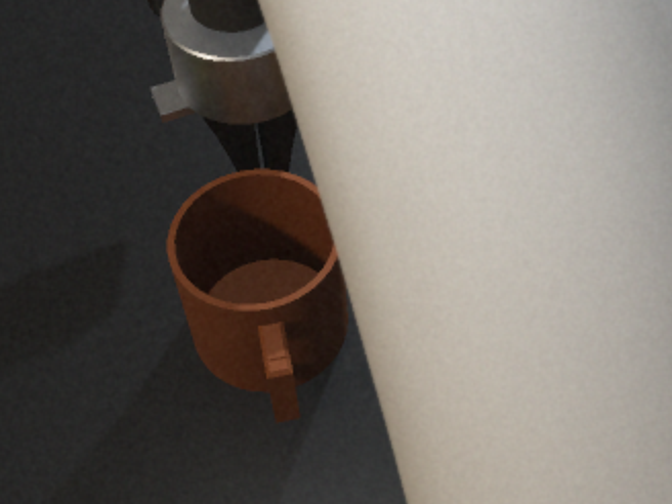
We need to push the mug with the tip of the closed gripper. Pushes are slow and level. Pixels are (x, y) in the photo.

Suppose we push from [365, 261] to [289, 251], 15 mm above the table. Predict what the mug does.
It slides, and turns counterclockwise by about 30° (seen from above).
